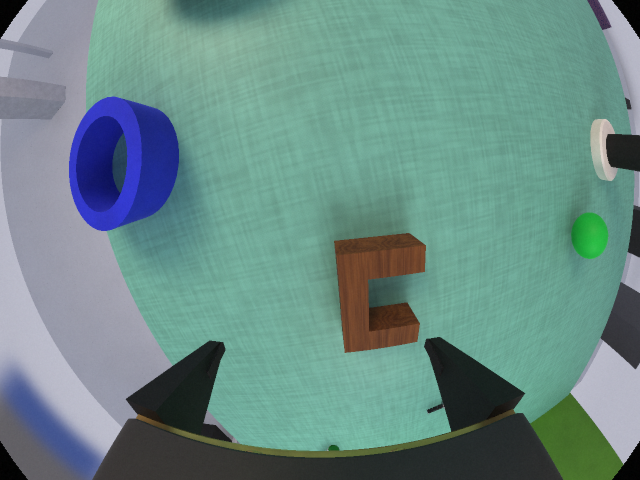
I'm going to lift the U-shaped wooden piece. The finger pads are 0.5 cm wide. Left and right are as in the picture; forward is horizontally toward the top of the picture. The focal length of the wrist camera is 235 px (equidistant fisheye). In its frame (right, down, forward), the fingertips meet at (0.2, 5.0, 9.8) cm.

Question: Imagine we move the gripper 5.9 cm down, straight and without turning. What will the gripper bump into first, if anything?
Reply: Nothing
